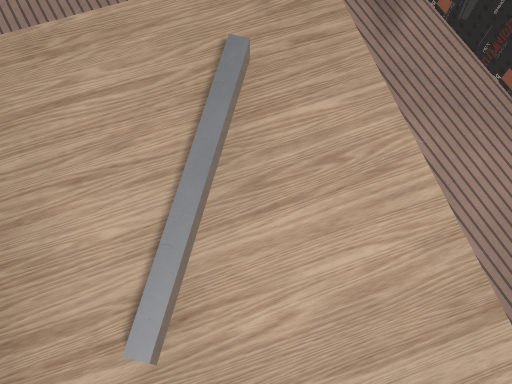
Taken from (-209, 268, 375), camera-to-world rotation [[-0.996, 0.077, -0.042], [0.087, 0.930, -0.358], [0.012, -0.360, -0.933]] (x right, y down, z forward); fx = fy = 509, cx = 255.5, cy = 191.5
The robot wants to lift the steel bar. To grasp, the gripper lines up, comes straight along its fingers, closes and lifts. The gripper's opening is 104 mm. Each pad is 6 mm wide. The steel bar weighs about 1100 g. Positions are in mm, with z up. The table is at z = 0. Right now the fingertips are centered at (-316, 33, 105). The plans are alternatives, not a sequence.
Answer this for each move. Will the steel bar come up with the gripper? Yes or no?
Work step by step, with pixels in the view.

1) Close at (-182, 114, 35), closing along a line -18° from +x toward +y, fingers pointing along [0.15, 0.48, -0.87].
Open fingertips: (127, 151) and (265, 181)
Their height above the table: 35 mm
Way in: clear.
Between the pads: nothing. They close 6 mm short of it.
Answer: No

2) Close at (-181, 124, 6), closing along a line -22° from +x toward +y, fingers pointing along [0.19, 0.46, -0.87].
Open fingertips: (134, 175) and (261, 212)
Their height above the table: 6 mm
Way in: clear.
The fingers overlap it by 27 mm from their tips.
Width at the pads: 18 mm
Once gripped, the pads press on it head-on.
Weight: about 1100 g
Center of mass: (195, 185)
The pads can hold that.
Answer: Yes

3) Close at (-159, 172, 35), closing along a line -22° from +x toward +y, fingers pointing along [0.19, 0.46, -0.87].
Open fingertips: (94, 224) and (237, 267)
Their height above the table: 35 mm
Way in: clear.
Between the pads: nothing. They close 7 mm short of it.
Answer: No
